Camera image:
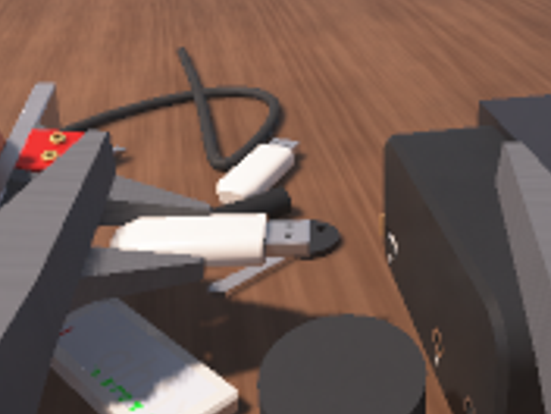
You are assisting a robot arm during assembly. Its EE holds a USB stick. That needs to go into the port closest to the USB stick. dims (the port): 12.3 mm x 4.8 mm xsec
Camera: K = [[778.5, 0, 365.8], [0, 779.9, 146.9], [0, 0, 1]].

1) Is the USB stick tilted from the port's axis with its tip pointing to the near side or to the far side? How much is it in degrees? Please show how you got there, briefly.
If it were straight, the USB stick would be seen about 84° from end-on
It's seen about 92° from end-on
Its back end leans 92 - 84 = 8° to the far side, so its tip points to the near side
=> near side, 8°

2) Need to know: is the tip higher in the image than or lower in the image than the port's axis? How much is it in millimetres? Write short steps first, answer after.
Tip at (310, 237), port at (391, 242)
Gap along the axis ≈ 23.1 mm
Pushed straight in, it lands at (392, 227)
Its miss has a component of 14.0 px toward the top of the picture
Scale that way ≈ 3.59 px/mm
Offset = 14.0 / 3.59 = 3.9 mm
=> higher, 3.9 mm

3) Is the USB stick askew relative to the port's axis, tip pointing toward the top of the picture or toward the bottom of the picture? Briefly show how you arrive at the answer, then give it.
Tip at (310, 237)
50 mm back along its center line: (125, 244)
If it were straight, that would be at (120, 259)
The difference has a component of 15.5 px toward the top of the picture
At about 3.78 px/mm, that's 15.5 / 3.78 = 4.1 mm
Its back end leans asin(4.1 / 50) = 5° that way, so its tip points toward the bottom of the picture
=> down

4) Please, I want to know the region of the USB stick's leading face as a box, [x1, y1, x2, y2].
[309, 219, 310, 256]

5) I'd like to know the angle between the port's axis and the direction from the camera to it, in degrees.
78°
